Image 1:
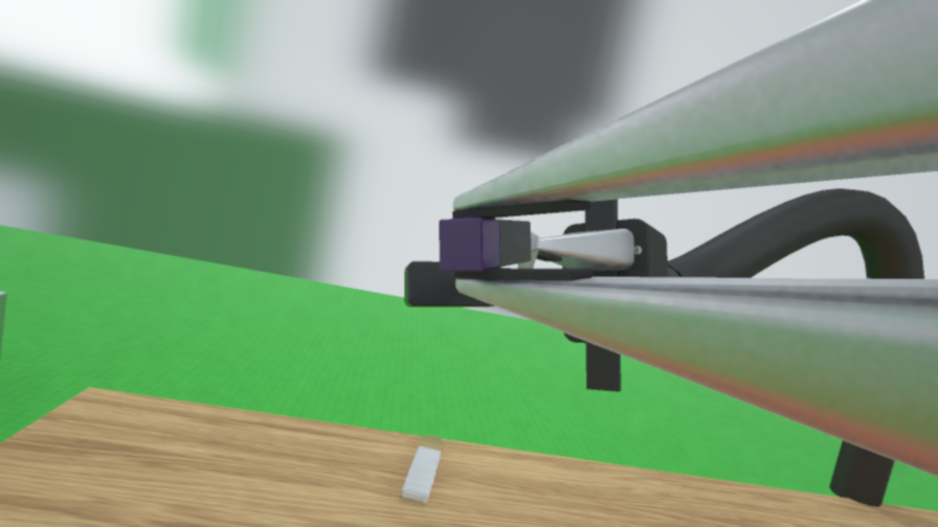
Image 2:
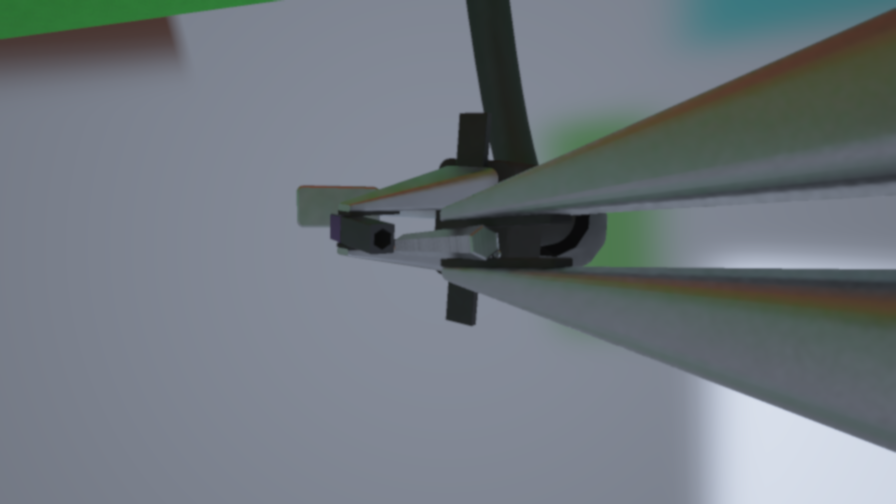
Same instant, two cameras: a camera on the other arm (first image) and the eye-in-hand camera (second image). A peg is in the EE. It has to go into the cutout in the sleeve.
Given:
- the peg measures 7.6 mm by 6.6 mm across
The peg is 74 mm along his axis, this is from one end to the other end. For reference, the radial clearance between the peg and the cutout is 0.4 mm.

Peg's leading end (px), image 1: (528, 241)
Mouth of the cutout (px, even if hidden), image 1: (513, 241)
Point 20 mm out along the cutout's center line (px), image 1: (531, 240)
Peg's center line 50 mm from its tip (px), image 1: (526, 260)
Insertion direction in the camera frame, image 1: [-0.37, 0.05, -0.93]
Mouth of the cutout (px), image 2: (382, 239)
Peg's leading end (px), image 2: (404, 244)
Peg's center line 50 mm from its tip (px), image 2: (448, 243)
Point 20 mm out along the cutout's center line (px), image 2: (409, 247)
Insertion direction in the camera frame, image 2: [-0.57, -0.16, 0.80]
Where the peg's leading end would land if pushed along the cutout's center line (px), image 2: (382, 238)
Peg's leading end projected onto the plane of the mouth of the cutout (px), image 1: (513, 242)
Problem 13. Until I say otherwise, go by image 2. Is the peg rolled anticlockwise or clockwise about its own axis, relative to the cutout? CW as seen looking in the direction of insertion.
Anticlockwise
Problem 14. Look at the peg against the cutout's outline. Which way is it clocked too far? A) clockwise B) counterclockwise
B
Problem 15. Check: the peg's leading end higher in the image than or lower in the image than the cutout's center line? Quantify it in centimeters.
Higher, 0.04 cm
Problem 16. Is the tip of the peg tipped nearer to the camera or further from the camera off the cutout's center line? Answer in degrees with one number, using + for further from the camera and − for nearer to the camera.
18.9
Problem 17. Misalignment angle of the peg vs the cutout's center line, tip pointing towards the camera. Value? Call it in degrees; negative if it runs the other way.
-18.9
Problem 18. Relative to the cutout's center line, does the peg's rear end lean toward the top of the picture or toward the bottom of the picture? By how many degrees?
Up, 4.3°
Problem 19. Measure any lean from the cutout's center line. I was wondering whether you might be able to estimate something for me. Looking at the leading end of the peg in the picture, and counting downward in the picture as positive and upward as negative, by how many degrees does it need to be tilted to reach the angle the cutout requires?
-4.3°
